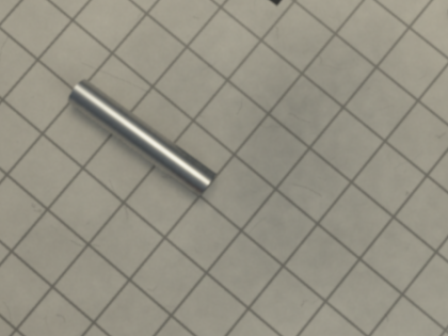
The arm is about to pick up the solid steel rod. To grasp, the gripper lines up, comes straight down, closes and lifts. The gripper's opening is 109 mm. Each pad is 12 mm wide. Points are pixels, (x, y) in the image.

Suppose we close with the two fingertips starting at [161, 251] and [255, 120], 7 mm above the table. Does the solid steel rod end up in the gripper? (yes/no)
yes
